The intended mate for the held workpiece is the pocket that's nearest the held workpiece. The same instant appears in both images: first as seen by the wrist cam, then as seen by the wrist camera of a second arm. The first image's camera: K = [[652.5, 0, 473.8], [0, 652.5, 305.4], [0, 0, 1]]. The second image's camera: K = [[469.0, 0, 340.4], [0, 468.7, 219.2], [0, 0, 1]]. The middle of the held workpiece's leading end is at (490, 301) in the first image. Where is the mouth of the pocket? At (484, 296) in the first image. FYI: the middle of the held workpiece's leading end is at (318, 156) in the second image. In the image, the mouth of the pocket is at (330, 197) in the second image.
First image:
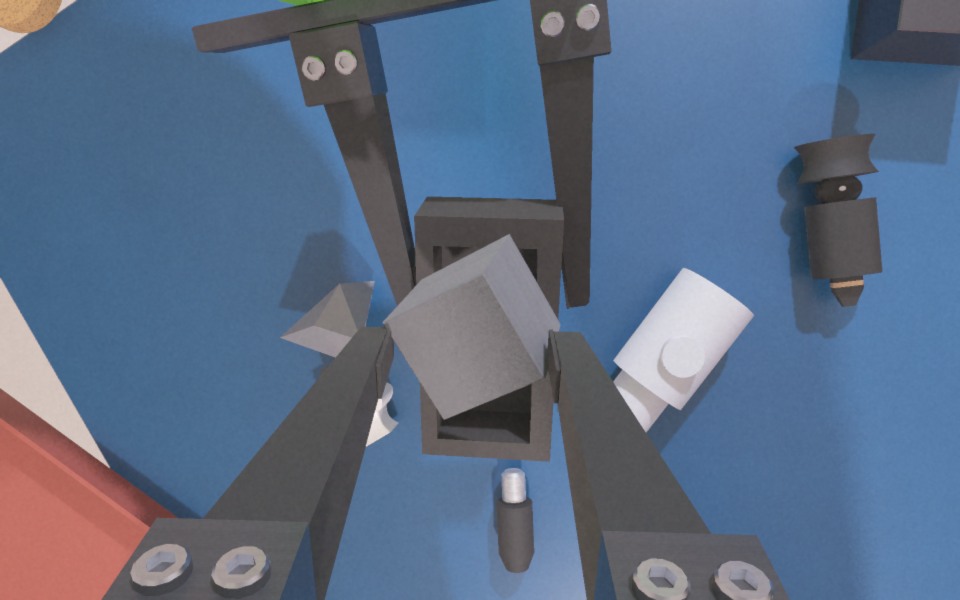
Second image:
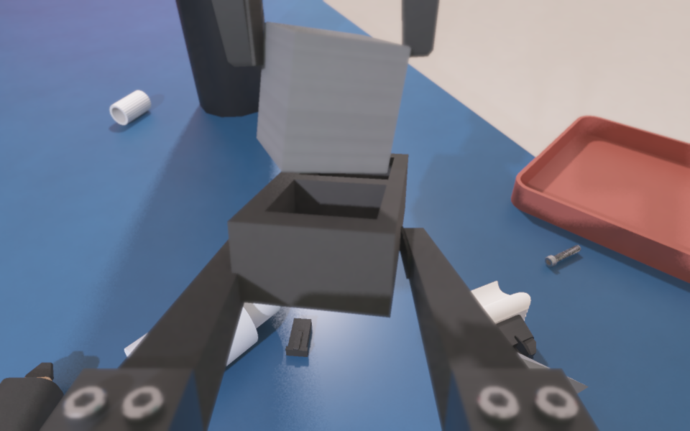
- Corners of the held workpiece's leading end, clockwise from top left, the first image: (422, 278), (509, 233), (560, 323), (473, 362)
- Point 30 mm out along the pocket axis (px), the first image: (473, 350)
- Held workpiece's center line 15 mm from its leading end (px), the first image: (476, 326)
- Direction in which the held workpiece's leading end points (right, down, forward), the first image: [0.23, -0.37, 0.90]
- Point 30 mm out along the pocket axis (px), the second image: (330, 71)
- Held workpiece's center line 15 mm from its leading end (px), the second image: (326, 91)
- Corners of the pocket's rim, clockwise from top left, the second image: (294, 179), (386, 184), (377, 219), (264, 211)
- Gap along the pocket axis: 11.2 mm
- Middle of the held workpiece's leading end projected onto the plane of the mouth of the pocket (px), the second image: (318, 201)
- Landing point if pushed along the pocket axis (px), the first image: (493, 283)

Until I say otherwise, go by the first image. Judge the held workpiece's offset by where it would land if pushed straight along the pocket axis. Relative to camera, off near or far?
Near

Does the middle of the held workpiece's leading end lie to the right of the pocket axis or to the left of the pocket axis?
Right

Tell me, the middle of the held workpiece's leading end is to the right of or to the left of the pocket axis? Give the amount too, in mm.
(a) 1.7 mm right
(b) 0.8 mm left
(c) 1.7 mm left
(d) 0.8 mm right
a

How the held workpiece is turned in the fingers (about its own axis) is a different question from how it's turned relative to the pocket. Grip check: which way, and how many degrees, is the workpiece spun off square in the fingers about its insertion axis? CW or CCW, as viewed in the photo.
CCW 32°

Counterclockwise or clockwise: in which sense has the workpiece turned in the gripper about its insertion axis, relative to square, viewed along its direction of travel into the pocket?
Counterclockwise

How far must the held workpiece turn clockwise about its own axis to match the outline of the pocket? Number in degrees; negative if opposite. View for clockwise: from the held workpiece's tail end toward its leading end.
31

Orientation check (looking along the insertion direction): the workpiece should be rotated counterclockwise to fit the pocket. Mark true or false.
False

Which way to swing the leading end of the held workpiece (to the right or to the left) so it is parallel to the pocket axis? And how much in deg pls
8° left

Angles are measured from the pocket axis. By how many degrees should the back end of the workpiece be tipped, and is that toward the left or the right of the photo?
8°, toward the right.
